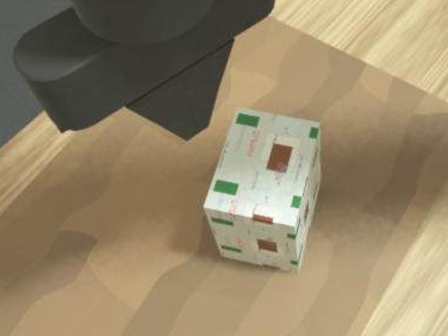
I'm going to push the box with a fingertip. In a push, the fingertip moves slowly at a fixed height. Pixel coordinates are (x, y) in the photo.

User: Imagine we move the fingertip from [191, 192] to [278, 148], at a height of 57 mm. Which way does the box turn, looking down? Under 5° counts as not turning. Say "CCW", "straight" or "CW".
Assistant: CW
